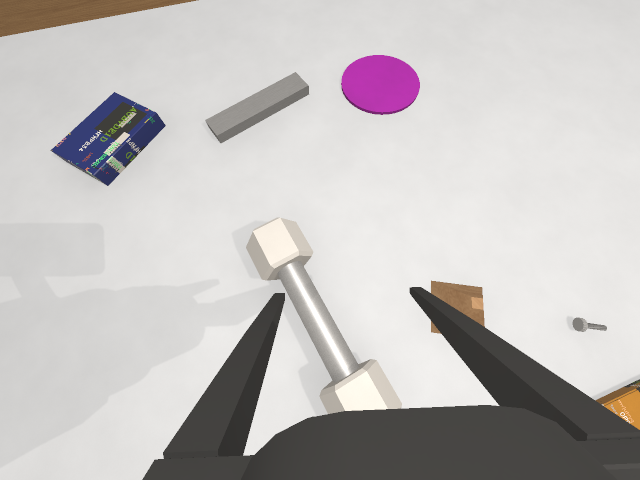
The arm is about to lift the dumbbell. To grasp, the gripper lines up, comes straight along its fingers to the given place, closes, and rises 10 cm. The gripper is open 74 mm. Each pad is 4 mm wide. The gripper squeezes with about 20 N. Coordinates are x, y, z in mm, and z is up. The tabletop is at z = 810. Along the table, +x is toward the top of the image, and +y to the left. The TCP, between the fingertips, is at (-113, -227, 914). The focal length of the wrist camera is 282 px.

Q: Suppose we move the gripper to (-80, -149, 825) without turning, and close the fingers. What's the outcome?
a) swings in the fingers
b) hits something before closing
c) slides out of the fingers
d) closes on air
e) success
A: b
